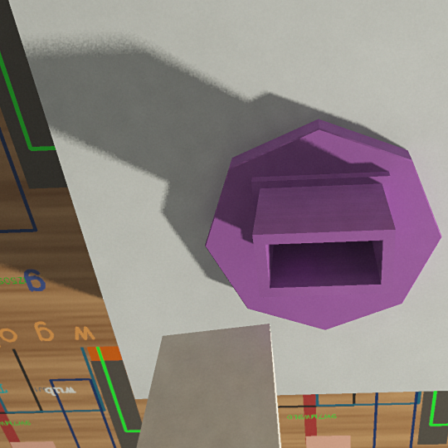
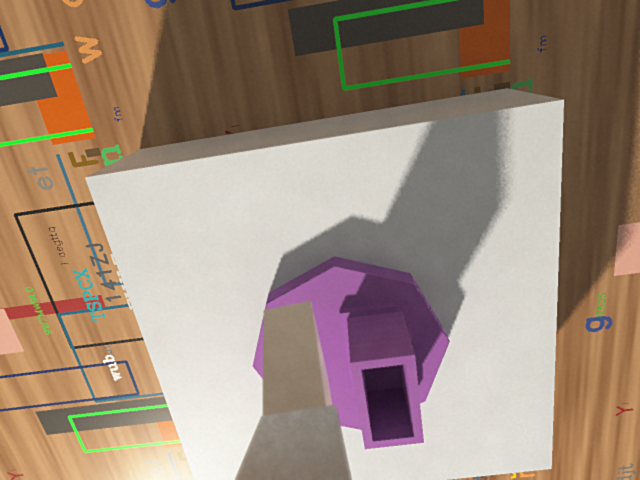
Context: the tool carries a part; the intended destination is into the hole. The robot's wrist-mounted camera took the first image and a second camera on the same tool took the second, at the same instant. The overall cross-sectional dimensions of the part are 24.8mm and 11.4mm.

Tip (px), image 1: (219, 349)
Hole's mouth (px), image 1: (324, 264)
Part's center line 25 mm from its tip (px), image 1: (214, 432)
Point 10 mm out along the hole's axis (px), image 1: (326, 293)
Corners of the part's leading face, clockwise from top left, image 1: (162, 335), (269, 323), (273, 361), (170, 374)
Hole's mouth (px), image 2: (388, 404)
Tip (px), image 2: (297, 345)
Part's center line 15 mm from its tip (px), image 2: (301, 390)
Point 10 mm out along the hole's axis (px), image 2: (393, 432)
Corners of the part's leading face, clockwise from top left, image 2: (263, 310), (310, 300), (327, 376), (285, 385)
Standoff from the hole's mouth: 3.9 mm
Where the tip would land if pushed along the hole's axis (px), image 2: (298, 336)
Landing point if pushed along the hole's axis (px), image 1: (221, 337)

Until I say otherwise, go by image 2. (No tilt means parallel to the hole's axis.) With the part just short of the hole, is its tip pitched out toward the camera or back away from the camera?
Out toward the camera

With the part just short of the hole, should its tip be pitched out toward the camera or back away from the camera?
Back away from the camera

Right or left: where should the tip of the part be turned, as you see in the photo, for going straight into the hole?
right

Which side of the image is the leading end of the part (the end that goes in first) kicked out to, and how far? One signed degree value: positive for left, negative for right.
6°

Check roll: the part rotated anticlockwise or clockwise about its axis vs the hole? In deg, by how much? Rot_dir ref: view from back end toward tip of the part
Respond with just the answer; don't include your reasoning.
Anticlockwise, 1°

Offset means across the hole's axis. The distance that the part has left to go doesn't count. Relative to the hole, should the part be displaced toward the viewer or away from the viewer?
Away from the viewer

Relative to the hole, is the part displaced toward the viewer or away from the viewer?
Toward the viewer

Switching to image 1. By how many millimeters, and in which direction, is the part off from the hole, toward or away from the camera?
24.0 mm away from the camera

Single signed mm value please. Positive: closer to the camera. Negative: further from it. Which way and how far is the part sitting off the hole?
-24.0
